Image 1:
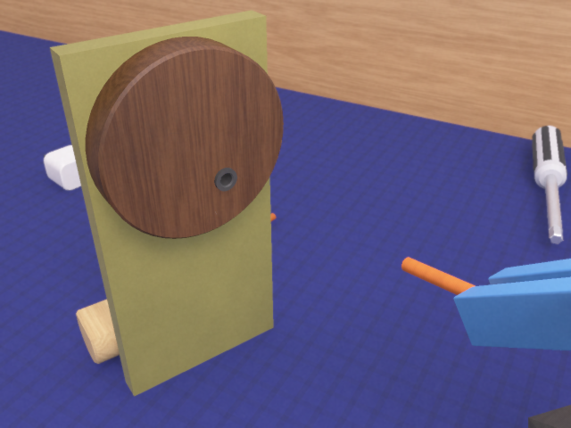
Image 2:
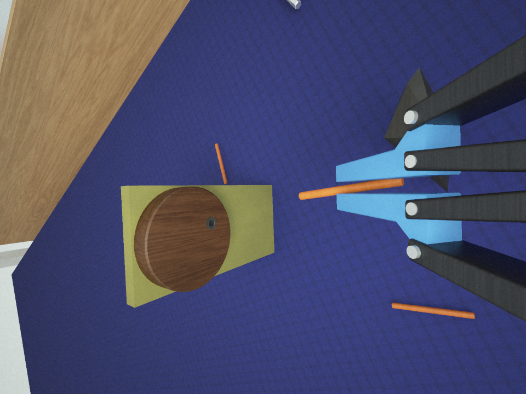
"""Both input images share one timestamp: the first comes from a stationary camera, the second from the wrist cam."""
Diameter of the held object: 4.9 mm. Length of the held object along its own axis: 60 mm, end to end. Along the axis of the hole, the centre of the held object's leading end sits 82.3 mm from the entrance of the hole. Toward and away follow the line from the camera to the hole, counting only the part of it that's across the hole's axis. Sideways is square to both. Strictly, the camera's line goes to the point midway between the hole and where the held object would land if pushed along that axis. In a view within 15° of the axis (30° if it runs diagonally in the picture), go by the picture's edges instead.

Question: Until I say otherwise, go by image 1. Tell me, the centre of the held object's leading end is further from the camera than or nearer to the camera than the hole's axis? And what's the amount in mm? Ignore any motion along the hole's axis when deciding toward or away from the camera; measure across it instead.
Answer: further, 15 mm
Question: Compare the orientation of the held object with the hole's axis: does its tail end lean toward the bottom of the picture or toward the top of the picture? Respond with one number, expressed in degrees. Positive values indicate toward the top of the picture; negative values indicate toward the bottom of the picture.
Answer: +10
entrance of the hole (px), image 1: [226, 180]
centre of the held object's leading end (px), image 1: [405, 263]
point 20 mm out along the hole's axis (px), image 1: [252, 201]
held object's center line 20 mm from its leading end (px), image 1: [456, 286]
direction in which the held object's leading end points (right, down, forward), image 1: [-0.65, -0.29, 0.70]
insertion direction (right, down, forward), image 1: [-0.57, -0.45, 0.69]
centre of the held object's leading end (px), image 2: [300, 196]
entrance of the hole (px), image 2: [212, 223]
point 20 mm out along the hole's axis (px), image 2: [229, 224]
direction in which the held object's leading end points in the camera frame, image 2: [-0.72, 0.12, 0.69]
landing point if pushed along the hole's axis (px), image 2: [211, 197]
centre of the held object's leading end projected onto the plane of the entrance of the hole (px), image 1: [269, 167]
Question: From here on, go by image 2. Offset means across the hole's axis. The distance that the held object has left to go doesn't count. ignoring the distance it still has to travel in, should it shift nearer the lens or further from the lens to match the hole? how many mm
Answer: further from the lens, 2 mm
